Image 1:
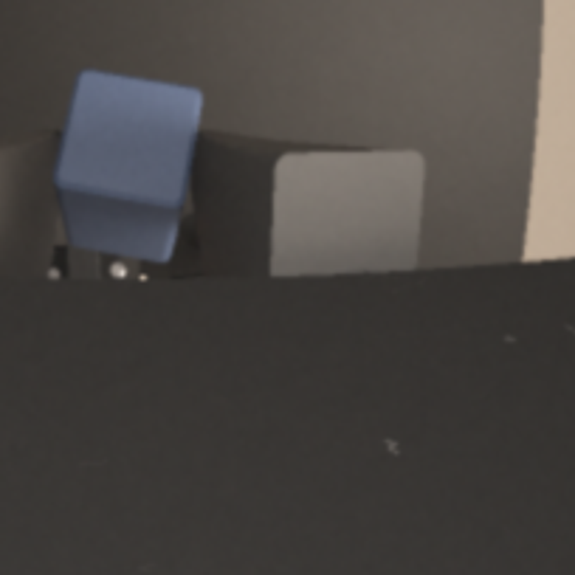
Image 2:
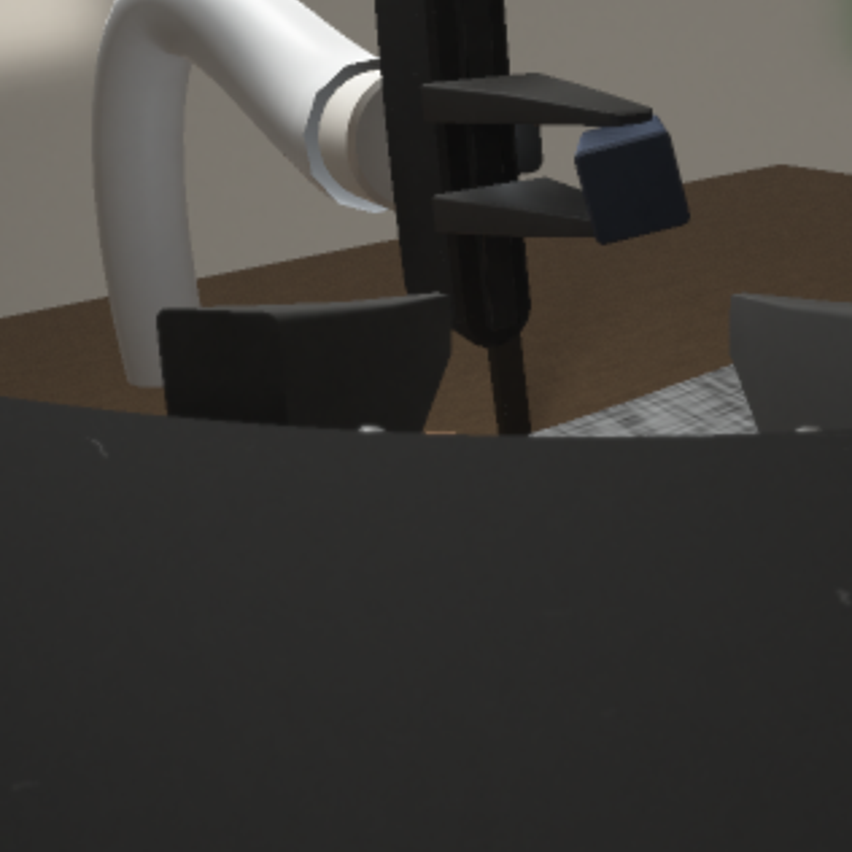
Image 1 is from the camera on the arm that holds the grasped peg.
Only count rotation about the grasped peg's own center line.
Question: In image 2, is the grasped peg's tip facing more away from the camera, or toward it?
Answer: toward
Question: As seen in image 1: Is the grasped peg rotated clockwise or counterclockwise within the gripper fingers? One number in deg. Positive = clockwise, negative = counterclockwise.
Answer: +10.6
